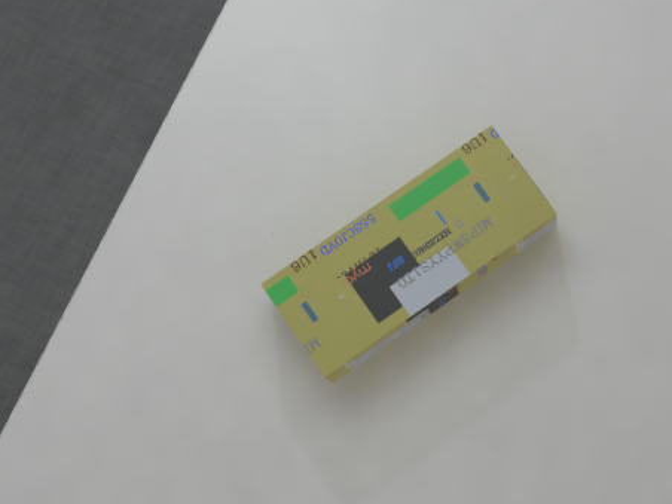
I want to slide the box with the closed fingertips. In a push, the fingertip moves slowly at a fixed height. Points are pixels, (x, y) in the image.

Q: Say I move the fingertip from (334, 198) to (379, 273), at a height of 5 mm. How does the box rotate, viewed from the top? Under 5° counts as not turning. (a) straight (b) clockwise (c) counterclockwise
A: c
